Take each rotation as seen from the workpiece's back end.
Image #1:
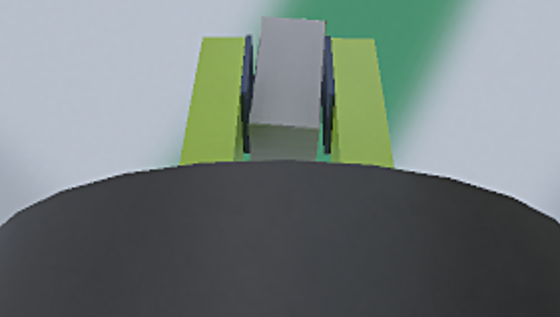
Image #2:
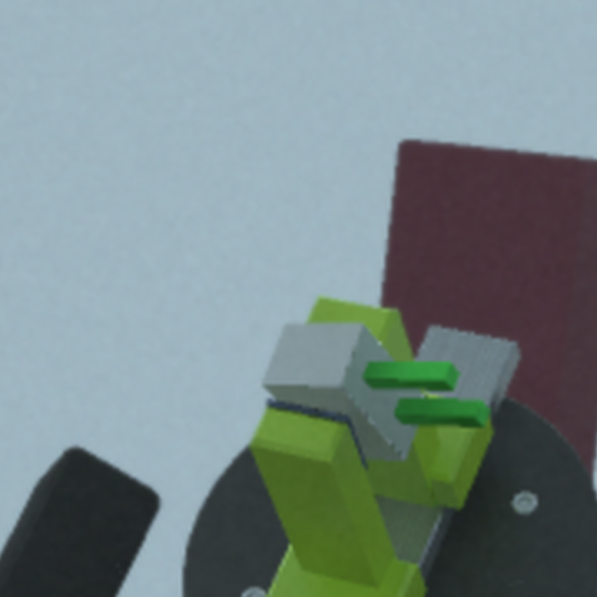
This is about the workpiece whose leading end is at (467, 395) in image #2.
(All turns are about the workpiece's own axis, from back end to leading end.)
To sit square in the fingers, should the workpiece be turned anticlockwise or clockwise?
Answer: anticlockwise
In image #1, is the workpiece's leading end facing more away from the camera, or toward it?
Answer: away
